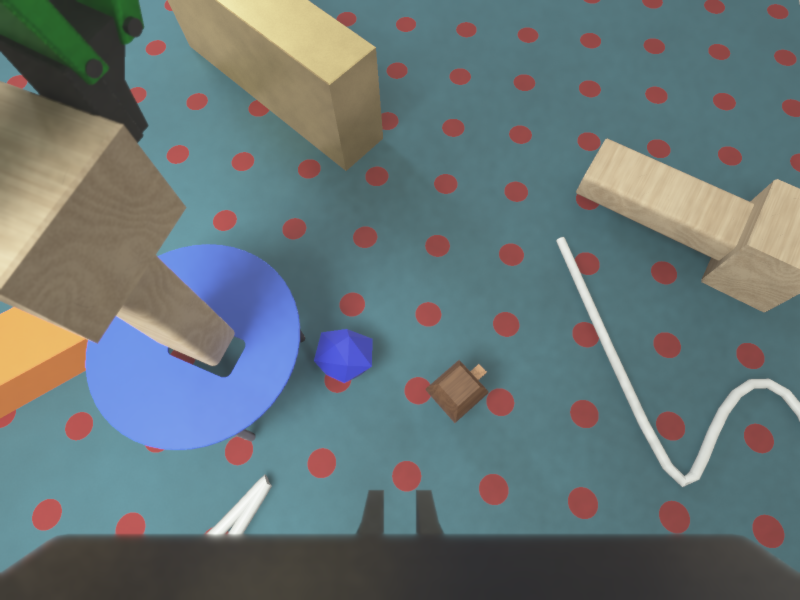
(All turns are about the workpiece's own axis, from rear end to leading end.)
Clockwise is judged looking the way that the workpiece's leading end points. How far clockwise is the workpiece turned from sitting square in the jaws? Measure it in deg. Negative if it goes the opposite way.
-7
